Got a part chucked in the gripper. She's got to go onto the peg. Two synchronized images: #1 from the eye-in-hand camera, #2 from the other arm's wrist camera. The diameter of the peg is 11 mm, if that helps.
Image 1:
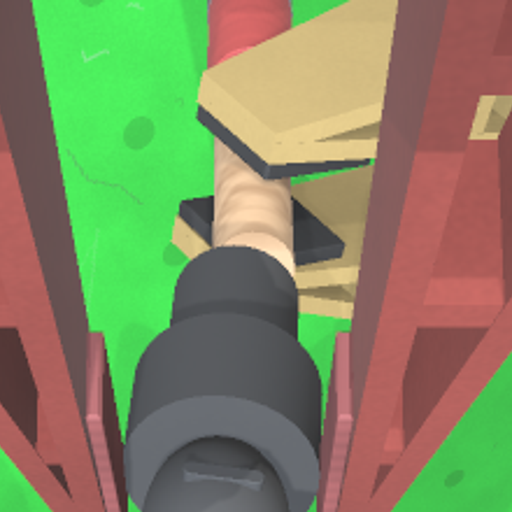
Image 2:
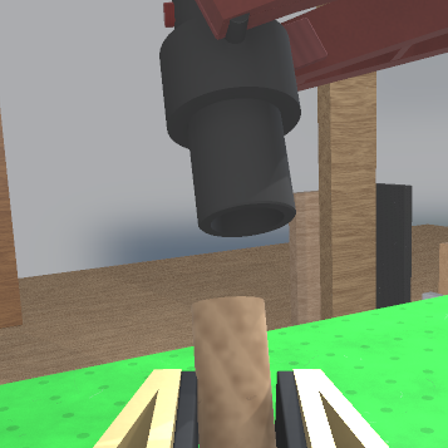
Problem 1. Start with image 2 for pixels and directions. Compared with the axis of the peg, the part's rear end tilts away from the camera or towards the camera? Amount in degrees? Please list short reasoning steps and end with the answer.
Leading end at (247, 221)
30 mm back along its center line: (225, 57)
If it were straight, that would be at (234, 52)
The difference has a component of 4.6 px away from the camera
At about 3.11 px/mm, that's 4.6 / 3.11 = 1.5 mm
Its rear end leans asin(1.5 / 30) = 3° that way, so its leading end points towards the camera
Answer: 3 degrees away
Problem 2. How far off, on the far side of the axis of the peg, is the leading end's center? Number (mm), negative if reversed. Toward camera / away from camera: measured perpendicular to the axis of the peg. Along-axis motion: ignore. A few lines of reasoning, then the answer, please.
Image 2: leading end at (247, 221), peg at (227, 303)
Image 1: leading end at (236, 300), peg at (253, 270)
Let g be the gap along the axis, d the offset away from image 2's camera, and s the offset to the right in image 2
s ≈ 3.9 mm
In image 2 it looks 12.8 mm out along the axis: 0.99 g - 0.17 d = 12.8
In image 1 it looks -2.2 mm across the axis (right is positive): -0.96 d + 0.27 s = -2.2
Solving: g = 13.5 mm, d = 3.4 mm
Answer: 3.4
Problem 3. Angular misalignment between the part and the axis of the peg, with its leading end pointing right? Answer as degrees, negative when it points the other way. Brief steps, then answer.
Leading end at (247, 221)
30 mm back along its center line: (225, 57)
If it were straight, that would be at (234, 52)
The difference has a component of 9.0 px left
At about 5.86 px/mm, that's 9.0 / 5.86 = 1.5 mm
Its rear end leans asin(1.5 / 30) = 3° that way, so its leading end points right
Answer: 3
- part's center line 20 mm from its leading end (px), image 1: (226, 408)
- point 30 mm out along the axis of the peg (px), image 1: (255, 416)
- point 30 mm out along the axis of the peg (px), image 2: (214, 118)
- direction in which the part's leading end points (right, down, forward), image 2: [0.12, 0.95, -0.27]
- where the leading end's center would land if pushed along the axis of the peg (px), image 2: (253, 305)
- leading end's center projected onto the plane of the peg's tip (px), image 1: (236, 237)
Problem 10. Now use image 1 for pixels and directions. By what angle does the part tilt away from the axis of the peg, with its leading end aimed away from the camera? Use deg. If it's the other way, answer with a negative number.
-2
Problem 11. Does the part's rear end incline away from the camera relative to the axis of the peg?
yes
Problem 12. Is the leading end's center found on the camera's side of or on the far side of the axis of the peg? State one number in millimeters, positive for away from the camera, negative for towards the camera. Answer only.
-4.7
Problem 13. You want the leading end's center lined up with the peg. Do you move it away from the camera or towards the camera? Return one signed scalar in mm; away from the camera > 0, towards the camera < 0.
4.7
